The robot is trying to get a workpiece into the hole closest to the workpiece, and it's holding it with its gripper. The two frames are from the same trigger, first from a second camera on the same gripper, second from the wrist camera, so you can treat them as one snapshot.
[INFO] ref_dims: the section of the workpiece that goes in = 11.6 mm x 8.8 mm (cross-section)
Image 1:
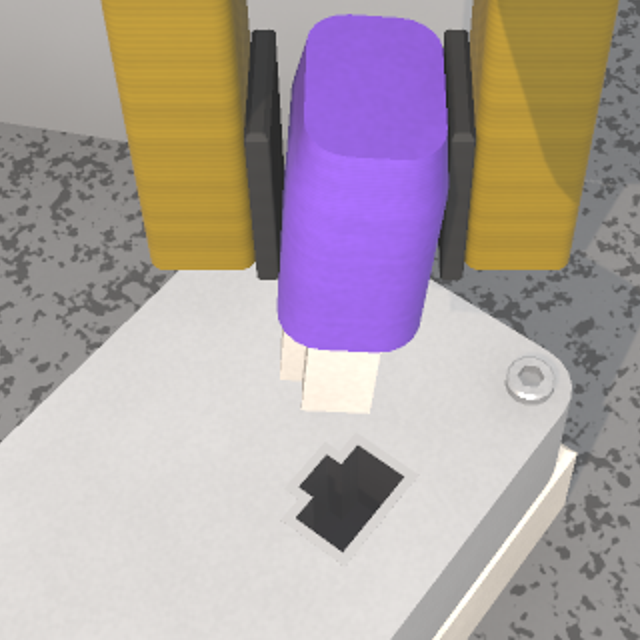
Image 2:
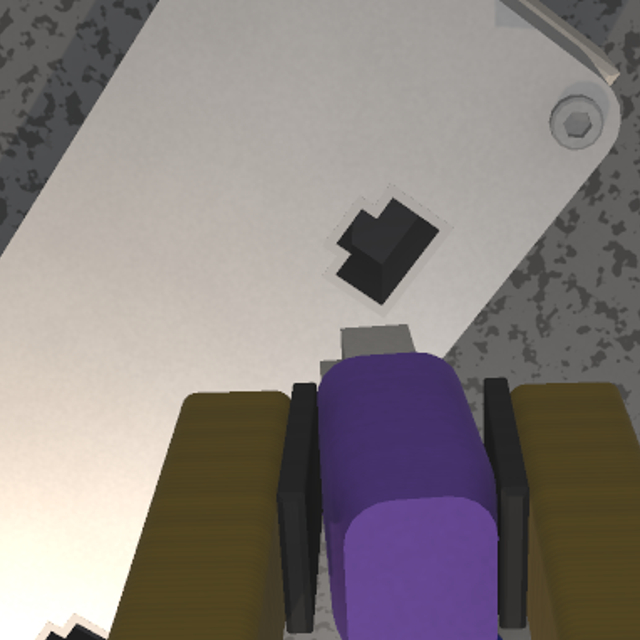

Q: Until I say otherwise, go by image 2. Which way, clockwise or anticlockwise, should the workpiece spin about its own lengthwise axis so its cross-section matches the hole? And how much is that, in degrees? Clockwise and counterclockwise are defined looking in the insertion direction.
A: Clockwise, 37°
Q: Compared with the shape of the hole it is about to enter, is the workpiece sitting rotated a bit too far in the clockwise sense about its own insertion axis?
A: No
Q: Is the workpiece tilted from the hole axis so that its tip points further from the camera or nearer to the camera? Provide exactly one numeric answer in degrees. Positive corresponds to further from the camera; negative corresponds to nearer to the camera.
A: +2
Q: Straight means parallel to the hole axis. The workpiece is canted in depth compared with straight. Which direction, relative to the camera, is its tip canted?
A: Away from the camera
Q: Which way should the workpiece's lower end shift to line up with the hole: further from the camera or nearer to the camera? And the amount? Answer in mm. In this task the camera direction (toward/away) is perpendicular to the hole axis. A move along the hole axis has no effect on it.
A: Nearer, 1.9 mm
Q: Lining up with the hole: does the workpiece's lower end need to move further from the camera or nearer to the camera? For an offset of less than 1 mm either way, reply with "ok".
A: Nearer
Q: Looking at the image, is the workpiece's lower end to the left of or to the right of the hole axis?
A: Left
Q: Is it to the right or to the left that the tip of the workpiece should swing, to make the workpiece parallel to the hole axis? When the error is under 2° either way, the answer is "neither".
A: Right
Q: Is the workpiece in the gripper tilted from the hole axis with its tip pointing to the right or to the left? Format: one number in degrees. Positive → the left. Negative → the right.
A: +5
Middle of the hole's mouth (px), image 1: x=350, y=497
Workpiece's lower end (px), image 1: x=335, y=362
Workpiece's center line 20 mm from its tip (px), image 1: x=353, y=237
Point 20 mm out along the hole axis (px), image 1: x=349, y=411
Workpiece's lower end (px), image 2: x=375, y=379
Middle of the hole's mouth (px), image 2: x=387, y=252
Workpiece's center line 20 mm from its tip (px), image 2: x=395, y=471
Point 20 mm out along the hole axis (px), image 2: x=387, y=314
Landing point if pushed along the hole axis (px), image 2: x=377, y=267
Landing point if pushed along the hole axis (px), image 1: x=339, y=511
